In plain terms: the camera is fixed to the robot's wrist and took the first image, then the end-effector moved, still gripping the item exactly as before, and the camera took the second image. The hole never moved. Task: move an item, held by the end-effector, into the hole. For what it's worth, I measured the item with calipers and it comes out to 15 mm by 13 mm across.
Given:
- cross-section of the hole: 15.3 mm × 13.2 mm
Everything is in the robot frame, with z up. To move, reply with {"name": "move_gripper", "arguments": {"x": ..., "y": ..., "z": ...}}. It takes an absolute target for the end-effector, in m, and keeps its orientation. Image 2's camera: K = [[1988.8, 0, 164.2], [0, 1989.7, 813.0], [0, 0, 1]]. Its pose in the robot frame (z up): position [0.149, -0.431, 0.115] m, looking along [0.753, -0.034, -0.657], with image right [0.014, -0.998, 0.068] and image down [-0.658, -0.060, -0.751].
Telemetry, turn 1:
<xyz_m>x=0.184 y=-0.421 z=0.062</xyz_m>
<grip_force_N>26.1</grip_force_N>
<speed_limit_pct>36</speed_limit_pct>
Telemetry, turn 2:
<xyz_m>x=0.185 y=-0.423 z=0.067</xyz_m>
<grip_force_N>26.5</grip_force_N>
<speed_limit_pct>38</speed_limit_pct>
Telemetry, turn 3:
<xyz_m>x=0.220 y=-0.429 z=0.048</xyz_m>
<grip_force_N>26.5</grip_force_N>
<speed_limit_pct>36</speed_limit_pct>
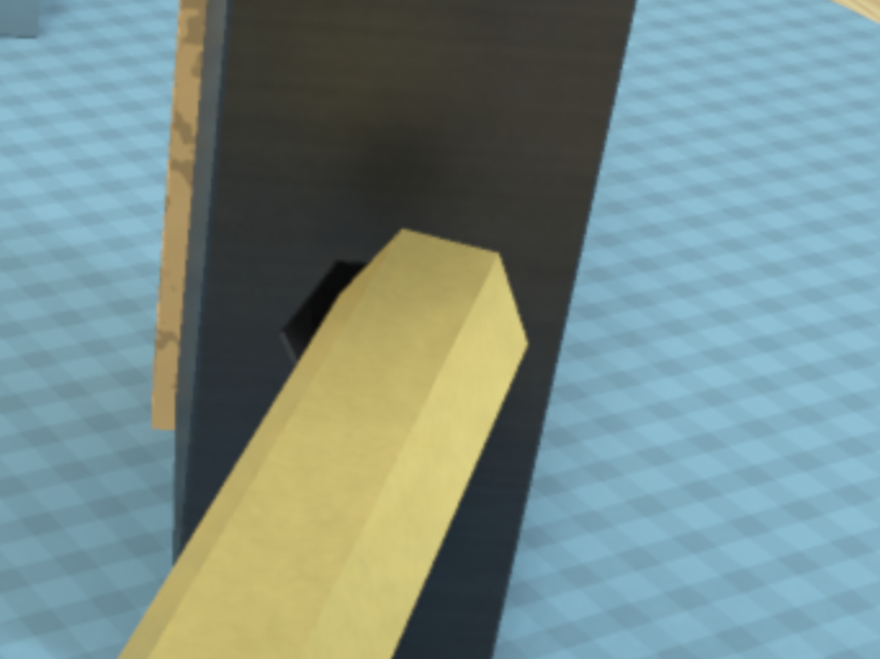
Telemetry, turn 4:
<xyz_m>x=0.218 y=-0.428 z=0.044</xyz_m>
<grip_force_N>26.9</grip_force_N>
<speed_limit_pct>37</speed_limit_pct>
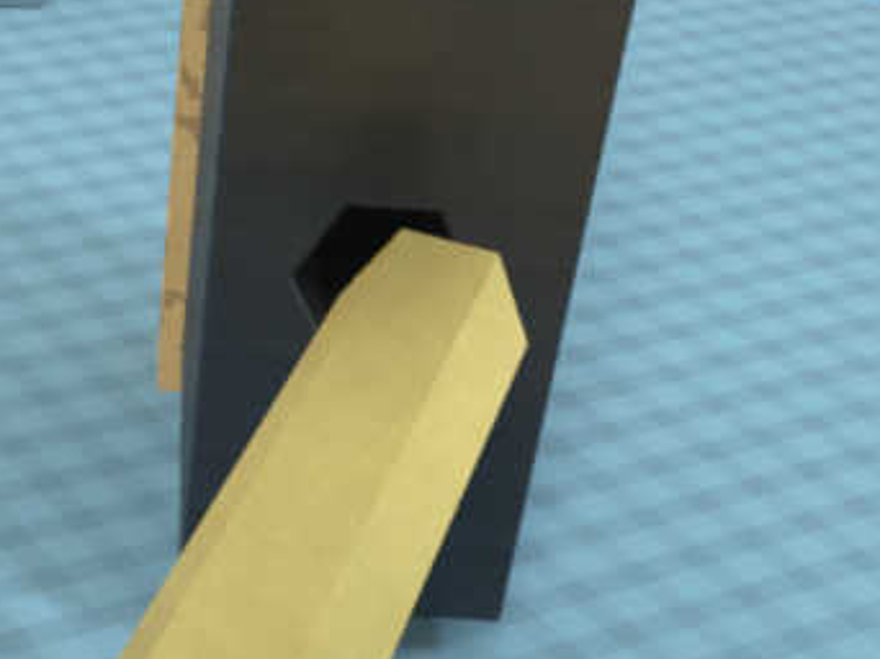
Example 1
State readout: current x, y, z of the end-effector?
x=0.218 y=-0.428 z=0.044
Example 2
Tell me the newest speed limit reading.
37%
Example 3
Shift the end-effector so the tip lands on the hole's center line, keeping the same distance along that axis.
{"name": "move_gripper", "arguments": {"x": 0.218, "y": -0.426, "z": 0.039}}
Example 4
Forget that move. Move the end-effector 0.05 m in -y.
{"name": "move_gripper", "arguments": {"x": 0.218, "y": -0.478, "z": 0.044}}
